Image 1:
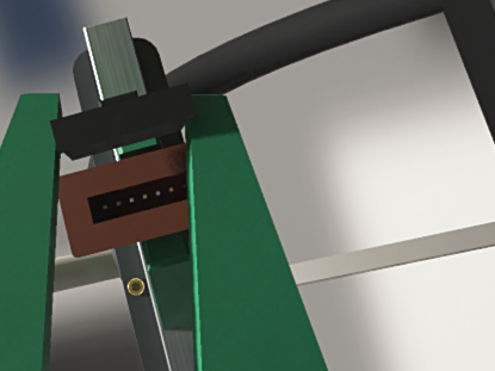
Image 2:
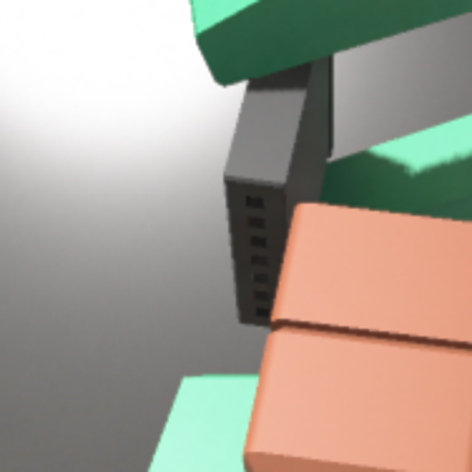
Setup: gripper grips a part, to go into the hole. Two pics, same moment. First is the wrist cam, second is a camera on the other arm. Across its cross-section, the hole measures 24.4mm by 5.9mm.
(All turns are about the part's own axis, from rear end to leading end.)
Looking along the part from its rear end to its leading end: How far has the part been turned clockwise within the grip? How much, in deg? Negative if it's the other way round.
-16.1
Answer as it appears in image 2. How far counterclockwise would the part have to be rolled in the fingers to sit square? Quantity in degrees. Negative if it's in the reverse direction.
+16.1
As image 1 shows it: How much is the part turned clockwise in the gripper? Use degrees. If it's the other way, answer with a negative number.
-16.1
